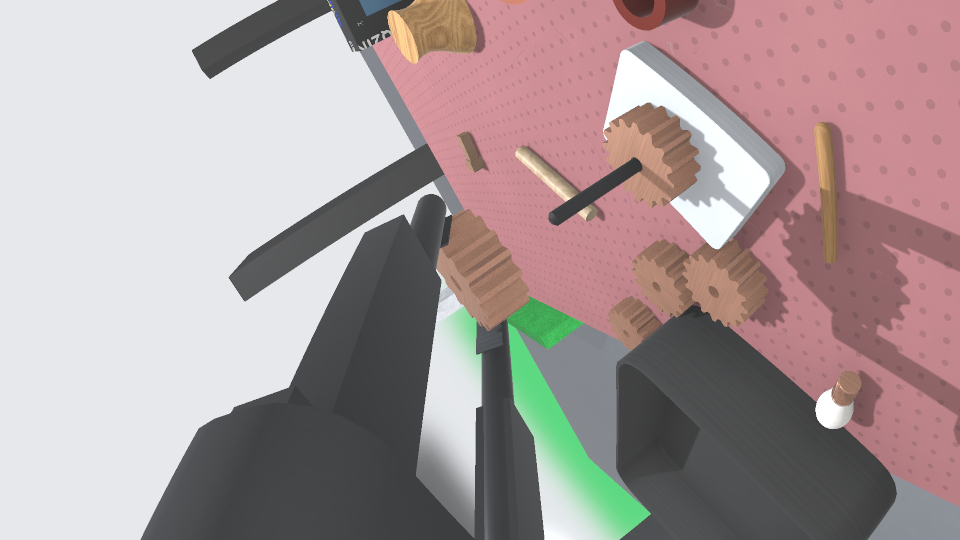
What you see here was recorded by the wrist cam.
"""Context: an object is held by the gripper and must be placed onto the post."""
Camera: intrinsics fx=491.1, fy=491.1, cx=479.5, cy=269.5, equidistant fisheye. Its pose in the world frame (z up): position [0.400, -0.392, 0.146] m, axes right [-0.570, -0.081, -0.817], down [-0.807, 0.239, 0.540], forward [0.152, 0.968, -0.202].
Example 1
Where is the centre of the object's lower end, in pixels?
(494, 257)

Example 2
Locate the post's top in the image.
(550, 220)

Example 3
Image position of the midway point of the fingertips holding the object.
(465, 268)

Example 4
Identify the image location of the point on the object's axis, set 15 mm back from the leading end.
(461, 280)

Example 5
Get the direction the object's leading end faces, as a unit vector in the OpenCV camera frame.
[0.80, -0.55, 0.22]

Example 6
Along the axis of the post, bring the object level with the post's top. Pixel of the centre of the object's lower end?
(550, 220)

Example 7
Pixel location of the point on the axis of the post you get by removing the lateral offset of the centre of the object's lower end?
(495, 257)

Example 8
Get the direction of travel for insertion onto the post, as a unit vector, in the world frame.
[0.00, 0.00, -1.00]

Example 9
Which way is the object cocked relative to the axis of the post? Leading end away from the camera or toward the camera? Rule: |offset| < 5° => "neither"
neither

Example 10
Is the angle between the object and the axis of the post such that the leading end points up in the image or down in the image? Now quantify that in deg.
up, 1°

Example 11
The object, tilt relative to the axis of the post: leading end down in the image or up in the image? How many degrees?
up, 1°

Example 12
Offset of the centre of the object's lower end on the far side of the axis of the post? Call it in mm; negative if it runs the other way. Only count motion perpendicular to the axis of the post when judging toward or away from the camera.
0.6

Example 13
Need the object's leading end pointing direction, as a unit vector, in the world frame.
[0.02, 0.01, -1.00]

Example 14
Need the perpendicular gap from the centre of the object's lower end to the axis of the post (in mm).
0.7 mm
